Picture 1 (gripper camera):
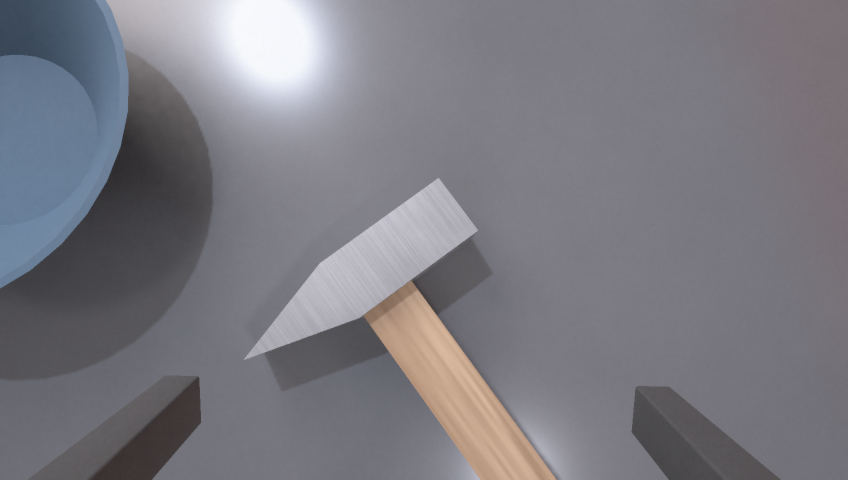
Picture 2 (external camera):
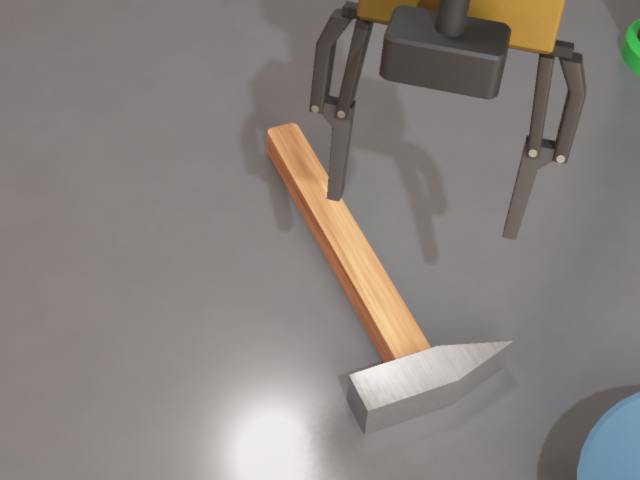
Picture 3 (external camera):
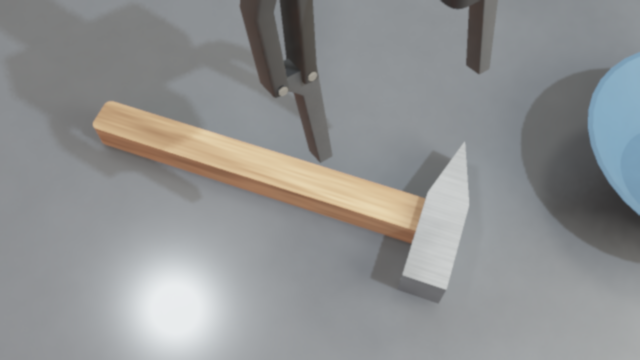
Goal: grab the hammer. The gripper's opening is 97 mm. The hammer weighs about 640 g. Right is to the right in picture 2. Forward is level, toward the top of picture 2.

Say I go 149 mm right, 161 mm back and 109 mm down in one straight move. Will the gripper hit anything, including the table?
Yes.
